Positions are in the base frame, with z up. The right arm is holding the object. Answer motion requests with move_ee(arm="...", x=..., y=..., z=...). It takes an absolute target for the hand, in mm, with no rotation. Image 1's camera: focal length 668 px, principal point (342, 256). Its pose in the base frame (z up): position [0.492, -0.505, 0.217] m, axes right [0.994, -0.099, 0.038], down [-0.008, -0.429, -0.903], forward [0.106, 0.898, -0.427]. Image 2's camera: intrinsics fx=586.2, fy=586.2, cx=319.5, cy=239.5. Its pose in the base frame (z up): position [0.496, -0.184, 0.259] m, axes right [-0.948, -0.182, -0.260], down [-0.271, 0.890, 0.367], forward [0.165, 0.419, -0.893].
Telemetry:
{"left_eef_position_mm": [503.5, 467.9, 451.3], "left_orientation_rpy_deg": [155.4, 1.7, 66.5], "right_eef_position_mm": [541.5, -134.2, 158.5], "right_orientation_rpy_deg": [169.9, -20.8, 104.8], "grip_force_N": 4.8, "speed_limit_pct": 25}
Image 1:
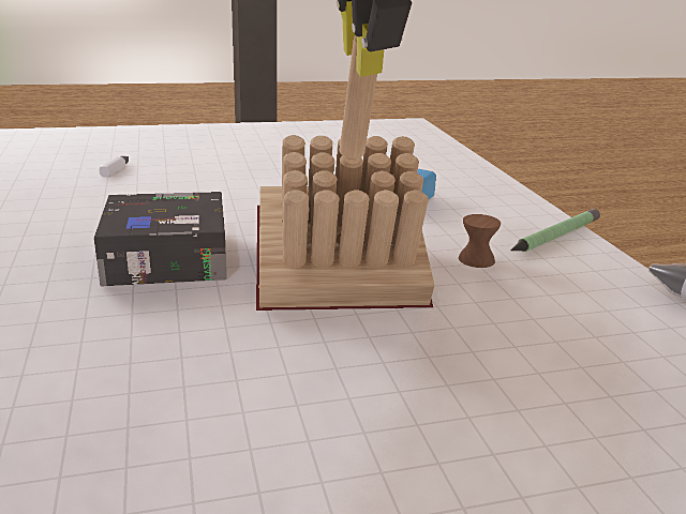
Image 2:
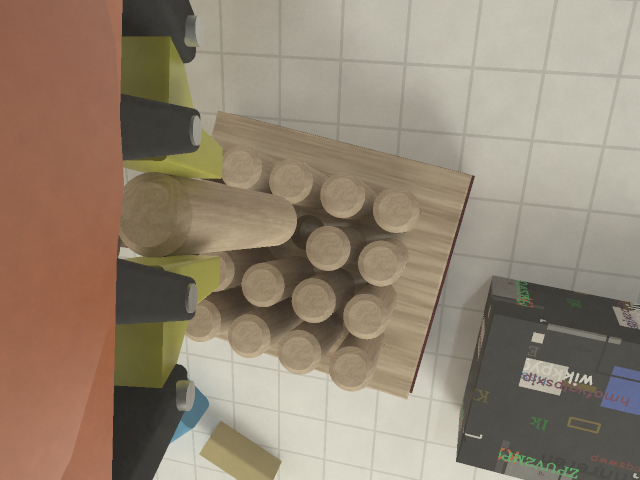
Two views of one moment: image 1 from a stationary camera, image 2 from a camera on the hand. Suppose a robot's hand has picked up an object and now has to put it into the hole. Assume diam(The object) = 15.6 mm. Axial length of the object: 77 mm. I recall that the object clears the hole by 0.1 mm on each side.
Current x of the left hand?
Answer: 503.5 mm
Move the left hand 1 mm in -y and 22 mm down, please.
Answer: move_ee(arm="left", x=503.5, y=466.9, z=429.3)
